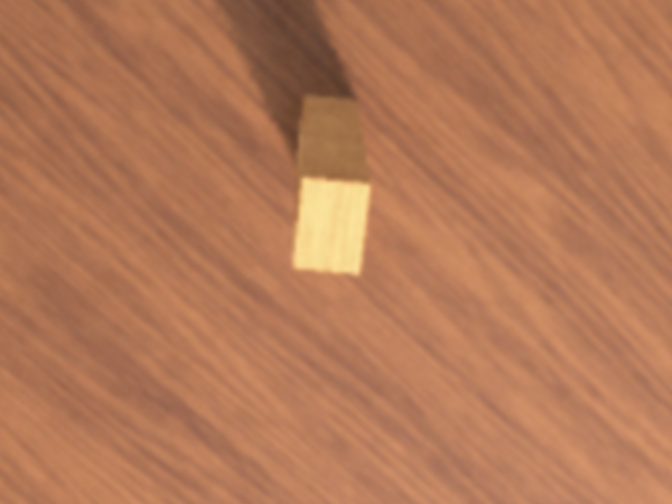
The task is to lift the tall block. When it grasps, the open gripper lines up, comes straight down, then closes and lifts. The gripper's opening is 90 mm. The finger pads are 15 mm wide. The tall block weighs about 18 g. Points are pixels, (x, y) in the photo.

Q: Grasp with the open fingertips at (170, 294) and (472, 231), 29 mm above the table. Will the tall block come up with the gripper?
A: No.
